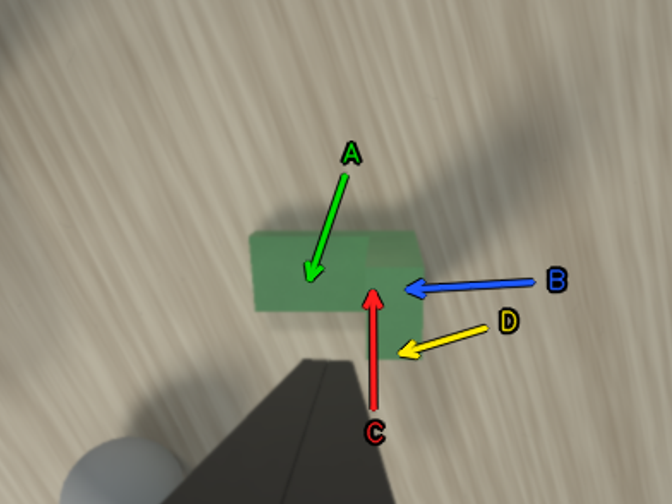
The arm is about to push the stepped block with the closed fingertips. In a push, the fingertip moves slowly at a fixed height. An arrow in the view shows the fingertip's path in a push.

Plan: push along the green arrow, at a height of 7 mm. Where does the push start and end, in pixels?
From (344, 176) to (309, 278)

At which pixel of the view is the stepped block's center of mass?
(364, 281)

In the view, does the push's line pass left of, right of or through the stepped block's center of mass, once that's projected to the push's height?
Left of it

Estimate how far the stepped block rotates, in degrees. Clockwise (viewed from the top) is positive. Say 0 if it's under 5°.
-44
